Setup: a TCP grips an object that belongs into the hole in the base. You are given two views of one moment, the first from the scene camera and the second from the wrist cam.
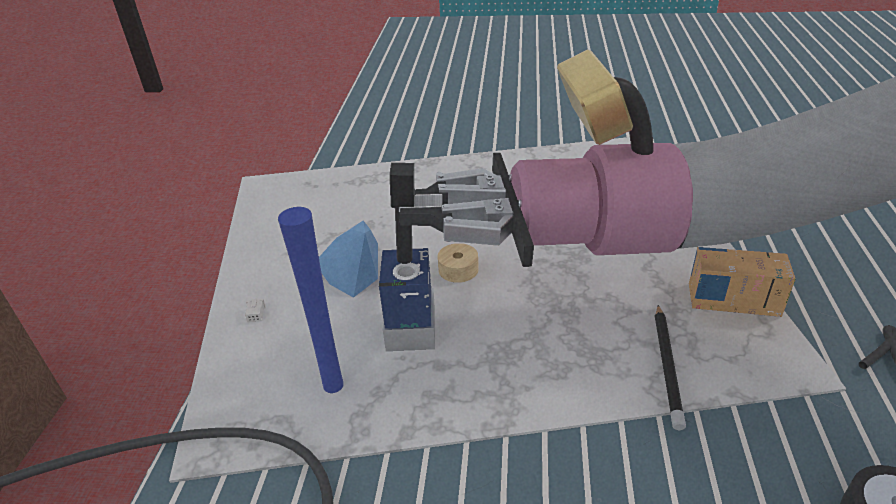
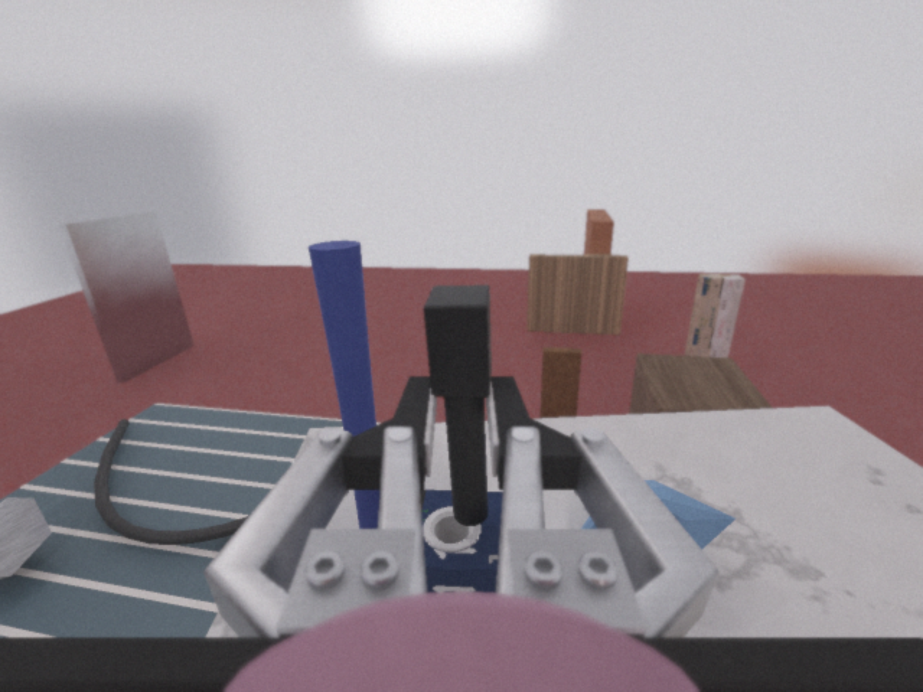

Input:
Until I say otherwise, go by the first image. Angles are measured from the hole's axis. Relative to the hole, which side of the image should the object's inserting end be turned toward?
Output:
Right
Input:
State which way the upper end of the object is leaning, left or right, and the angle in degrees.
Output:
Right, 3 degrees
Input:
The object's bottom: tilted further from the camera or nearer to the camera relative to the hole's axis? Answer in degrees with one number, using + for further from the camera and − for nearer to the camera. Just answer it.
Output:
1
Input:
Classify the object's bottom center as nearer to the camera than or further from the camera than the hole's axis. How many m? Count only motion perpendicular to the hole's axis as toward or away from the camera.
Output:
Further, 0.006 m
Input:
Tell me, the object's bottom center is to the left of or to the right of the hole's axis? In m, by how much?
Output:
0.000 m
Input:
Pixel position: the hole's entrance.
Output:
(406, 270)
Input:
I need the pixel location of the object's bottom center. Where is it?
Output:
(404, 258)
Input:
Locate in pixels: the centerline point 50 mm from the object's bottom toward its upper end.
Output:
(402, 199)
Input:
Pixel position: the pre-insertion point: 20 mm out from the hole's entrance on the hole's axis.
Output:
(403, 247)
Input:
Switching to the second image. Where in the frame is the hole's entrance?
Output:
(451, 526)
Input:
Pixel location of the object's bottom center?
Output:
(470, 512)
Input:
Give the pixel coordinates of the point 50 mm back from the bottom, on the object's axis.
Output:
(462, 377)
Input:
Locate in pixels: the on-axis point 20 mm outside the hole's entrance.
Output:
(449, 476)
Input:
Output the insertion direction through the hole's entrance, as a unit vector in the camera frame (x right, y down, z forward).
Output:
[0.03, 0.92, 0.39]
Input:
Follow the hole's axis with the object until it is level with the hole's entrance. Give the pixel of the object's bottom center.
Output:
(471, 525)
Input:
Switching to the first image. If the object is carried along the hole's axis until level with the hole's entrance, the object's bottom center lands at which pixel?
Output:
(405, 264)
